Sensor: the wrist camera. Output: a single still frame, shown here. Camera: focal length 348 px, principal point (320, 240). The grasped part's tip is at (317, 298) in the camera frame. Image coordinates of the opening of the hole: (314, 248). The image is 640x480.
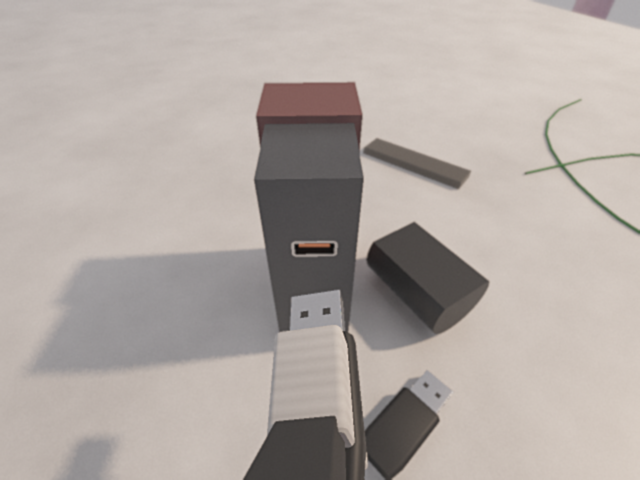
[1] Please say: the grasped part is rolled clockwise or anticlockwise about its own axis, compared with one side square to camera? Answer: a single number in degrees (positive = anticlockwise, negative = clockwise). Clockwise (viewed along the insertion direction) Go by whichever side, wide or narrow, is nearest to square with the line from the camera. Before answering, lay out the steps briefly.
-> Across its tip, its midline runs from (293, 301) to (341, 294)
Square to the camera, that would run from (293, 298) to (341, 297)
So it's rolled about 13° anticlockwise
Answer: 13

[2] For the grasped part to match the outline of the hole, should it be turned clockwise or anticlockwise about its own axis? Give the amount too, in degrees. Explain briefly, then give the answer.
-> Across its tip, its midline runs from (293, 301) to (341, 294)
Matched to the hole, that would run from (293, 298) to (341, 297)
So it's rolled about 13° anticlockwise
Answer: 13° clockwise

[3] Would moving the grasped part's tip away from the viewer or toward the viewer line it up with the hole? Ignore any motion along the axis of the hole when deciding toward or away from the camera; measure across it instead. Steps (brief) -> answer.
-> Tip at (317, 298), hole at (314, 248)
Gap along the axis ≈ 24.9 mm
Pushed straight in, it lands at (316, 229)
Its miss has a component of 19.3 px toward the viewer
Scale that way ≈ 2.32 px/mm
Offset = 19.3 / 2.32 = 8.3 mm
Answer: away
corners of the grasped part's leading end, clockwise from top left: (291, 296), (339, 289), (342, 299), (296, 306)
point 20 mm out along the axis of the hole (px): (314, 301)
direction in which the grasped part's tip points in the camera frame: [-0.02, -0.70, 0.71]
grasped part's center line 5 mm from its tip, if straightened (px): (317, 315)
